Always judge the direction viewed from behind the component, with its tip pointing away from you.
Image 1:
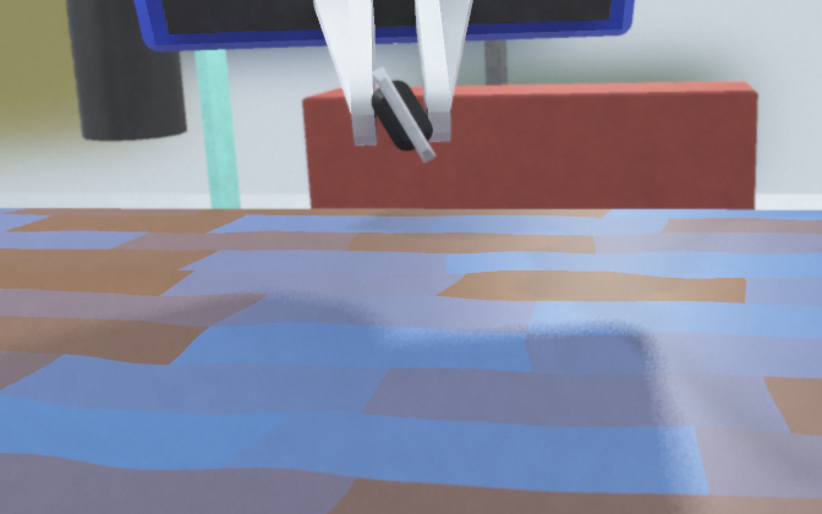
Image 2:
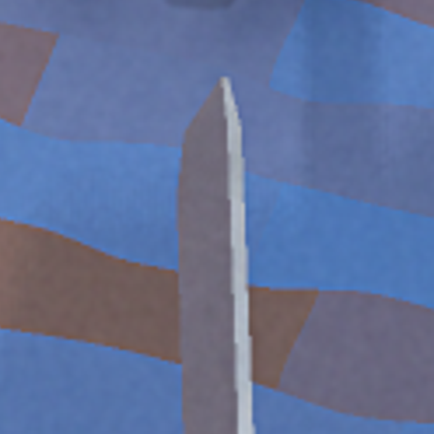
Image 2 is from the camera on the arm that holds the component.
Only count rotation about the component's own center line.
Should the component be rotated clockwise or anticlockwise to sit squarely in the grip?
Anticlockwise
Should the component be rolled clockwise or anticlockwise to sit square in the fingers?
Anticlockwise
